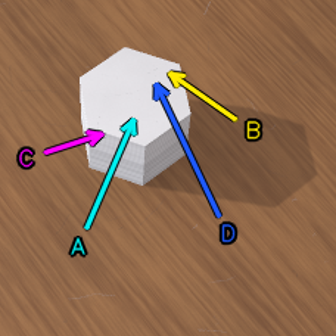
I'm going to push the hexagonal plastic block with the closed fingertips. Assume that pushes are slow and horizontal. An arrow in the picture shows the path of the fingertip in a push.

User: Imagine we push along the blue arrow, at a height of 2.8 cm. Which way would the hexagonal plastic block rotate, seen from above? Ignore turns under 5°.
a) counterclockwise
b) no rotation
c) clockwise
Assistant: a
